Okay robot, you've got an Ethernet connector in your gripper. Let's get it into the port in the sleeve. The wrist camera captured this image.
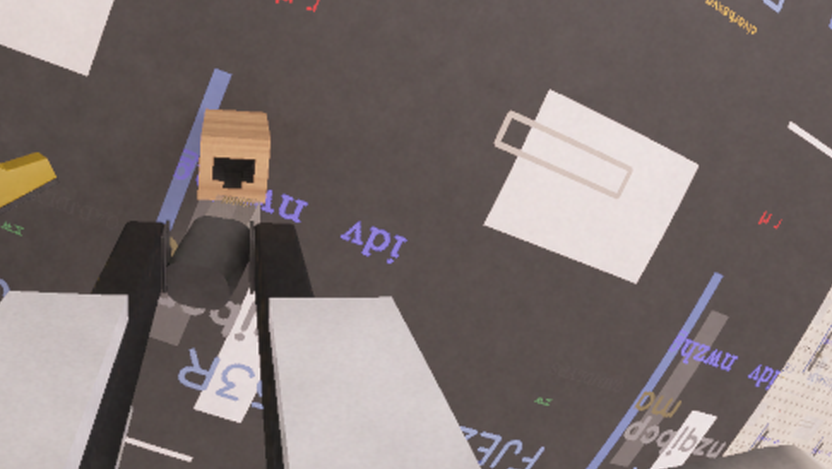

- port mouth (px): [233, 170]
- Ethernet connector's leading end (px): [239, 207]
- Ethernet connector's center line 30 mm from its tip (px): [203, 272]
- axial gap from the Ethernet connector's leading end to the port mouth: 19.8 mm
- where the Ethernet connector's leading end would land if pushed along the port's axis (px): [238, 182]
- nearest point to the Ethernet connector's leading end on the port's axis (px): [233, 194]

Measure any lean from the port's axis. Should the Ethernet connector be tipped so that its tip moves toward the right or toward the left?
Its tip should move toward the left.

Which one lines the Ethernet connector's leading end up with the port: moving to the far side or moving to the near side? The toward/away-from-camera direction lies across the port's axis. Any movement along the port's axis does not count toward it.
near side

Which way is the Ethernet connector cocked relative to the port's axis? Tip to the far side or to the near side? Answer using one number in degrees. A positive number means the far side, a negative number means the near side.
-9.6

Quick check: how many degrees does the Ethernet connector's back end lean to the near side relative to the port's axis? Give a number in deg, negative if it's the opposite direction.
-9.6
